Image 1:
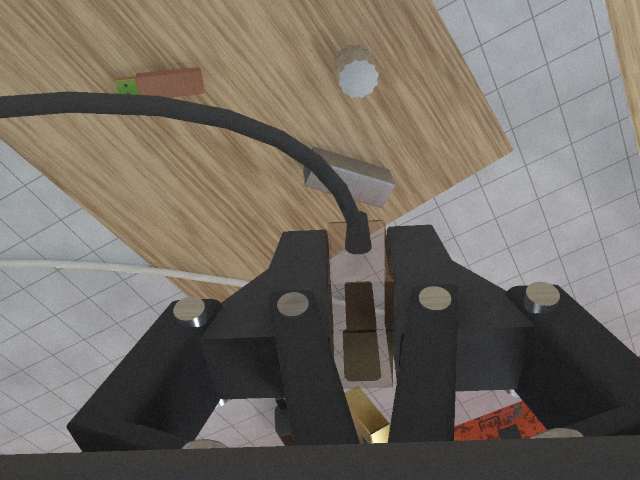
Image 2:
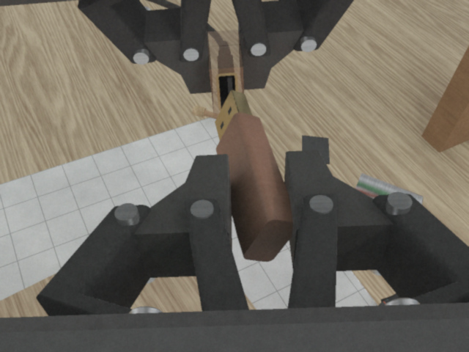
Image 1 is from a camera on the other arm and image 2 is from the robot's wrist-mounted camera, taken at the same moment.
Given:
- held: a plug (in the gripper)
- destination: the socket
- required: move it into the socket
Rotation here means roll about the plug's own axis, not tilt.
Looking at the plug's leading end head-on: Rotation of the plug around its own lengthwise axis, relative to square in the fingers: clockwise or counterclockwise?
counterclockwise

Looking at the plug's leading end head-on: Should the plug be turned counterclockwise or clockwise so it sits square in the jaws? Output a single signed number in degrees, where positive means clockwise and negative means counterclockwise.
28

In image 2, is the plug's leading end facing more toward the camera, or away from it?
away

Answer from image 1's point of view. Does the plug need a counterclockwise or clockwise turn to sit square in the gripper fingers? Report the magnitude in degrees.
28° clockwise
